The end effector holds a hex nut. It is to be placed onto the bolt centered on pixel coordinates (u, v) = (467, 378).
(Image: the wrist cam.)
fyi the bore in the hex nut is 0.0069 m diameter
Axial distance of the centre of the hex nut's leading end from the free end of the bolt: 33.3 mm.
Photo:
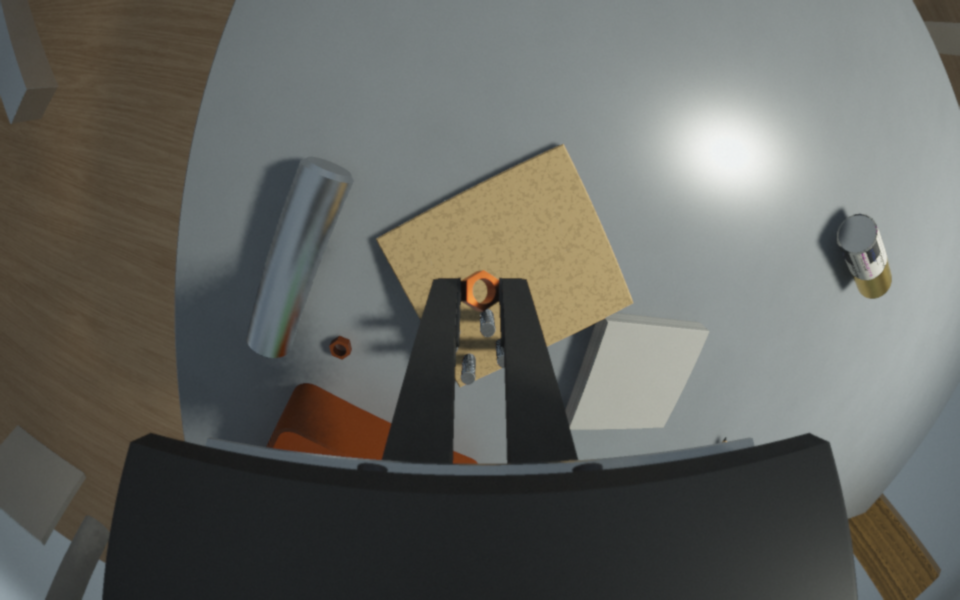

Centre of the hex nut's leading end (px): [476, 291]
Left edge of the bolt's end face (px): [460, 378]
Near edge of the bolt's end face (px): [468, 371]
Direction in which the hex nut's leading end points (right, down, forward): [-0.42, -0.01, 0.91]
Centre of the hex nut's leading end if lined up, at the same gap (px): [465, 423]
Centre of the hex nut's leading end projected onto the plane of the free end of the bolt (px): [476, 270]

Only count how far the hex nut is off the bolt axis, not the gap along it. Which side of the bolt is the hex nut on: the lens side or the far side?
the lens side

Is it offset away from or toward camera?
Toward

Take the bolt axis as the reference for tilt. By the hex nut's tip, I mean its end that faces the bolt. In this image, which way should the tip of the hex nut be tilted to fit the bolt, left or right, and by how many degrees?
Right, 24 degrees

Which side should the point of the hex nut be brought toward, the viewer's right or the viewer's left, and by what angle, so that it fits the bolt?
The viewer's right, 24°

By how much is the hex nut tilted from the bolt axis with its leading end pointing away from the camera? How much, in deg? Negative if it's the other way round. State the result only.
15

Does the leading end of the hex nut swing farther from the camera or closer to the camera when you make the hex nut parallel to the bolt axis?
Closer
